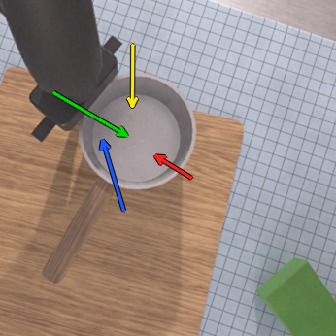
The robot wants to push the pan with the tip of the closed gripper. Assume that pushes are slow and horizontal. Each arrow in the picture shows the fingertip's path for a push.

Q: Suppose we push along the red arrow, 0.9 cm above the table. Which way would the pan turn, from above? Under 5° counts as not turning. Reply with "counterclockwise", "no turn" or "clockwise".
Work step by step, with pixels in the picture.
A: The push goes from [191, 177] to [156, 156].
In the picture, it goes mostly left.
The center of mass is at [133, 141].
The push's line passes through the center of mass.
Pushing left, through the center of mass, slides it with almost no turn.
Answer: no turn
